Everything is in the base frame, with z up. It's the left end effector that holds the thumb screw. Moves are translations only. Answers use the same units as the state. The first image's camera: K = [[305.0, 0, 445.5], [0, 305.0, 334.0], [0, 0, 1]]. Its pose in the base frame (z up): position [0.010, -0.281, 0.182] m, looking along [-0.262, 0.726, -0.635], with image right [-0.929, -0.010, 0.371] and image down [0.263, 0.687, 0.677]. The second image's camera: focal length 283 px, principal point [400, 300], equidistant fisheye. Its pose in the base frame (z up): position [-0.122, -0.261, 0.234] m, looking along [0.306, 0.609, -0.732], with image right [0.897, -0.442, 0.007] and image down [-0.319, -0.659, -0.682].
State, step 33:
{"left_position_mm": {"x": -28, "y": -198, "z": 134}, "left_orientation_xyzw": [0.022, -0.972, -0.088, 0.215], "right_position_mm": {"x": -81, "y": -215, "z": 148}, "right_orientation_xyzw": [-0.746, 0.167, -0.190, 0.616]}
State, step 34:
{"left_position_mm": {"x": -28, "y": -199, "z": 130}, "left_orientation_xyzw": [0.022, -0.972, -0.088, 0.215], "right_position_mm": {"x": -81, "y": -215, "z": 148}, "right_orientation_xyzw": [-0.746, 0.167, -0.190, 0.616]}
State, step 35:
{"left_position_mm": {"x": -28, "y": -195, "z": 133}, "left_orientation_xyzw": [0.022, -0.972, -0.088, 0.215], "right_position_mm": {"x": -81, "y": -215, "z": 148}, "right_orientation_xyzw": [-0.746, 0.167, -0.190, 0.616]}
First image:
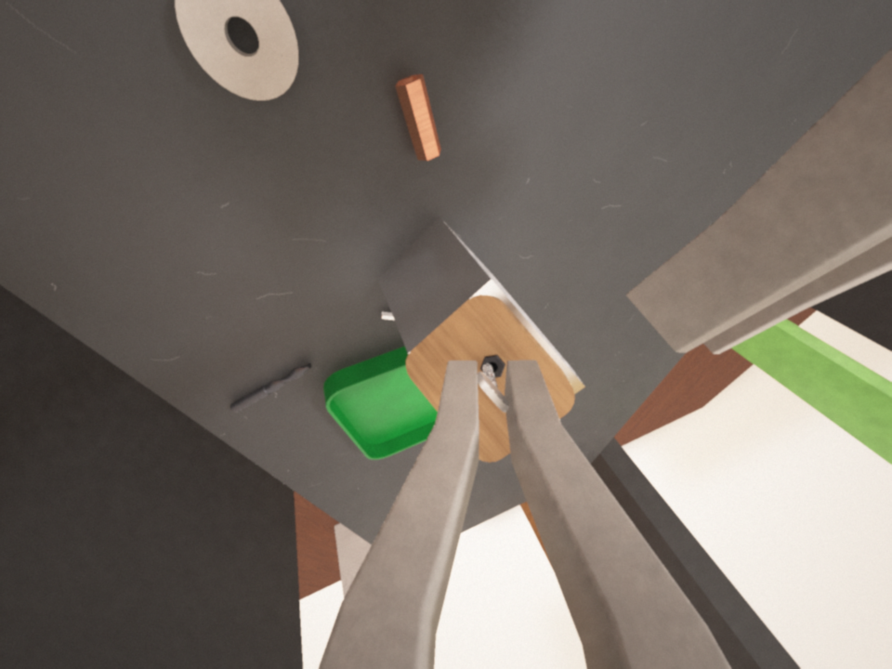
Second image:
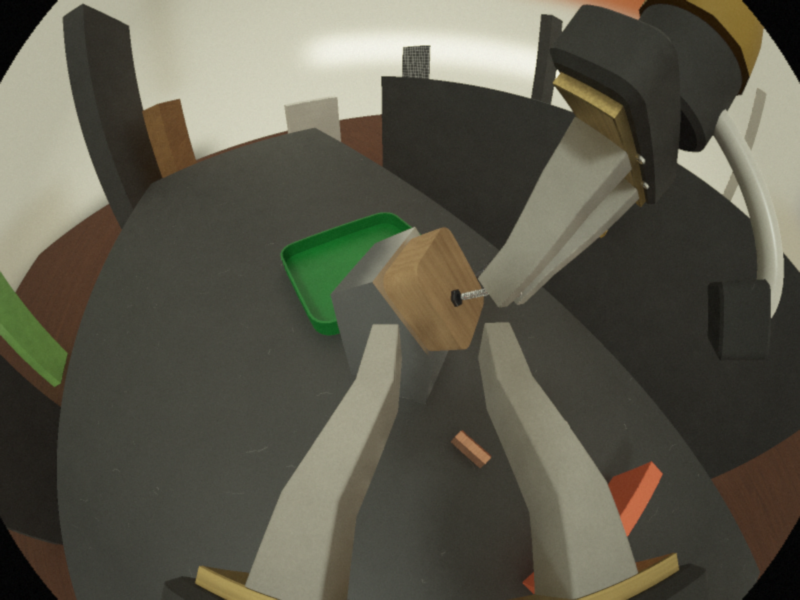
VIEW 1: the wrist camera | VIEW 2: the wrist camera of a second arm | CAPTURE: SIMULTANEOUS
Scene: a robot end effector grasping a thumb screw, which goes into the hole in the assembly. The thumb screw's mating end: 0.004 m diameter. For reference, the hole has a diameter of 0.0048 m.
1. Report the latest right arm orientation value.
[-0.746, 0.167, -0.190, 0.616]
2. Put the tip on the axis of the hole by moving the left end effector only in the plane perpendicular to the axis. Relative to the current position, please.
{"x": -2, "y": 0, "z": 1}
